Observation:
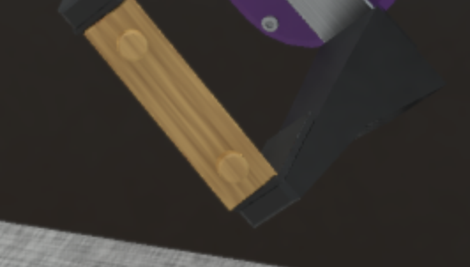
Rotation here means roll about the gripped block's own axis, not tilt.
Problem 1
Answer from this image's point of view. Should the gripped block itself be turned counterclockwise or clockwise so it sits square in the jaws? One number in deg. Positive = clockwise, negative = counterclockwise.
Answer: -2.5
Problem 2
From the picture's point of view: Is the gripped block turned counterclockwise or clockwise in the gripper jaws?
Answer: Clockwise
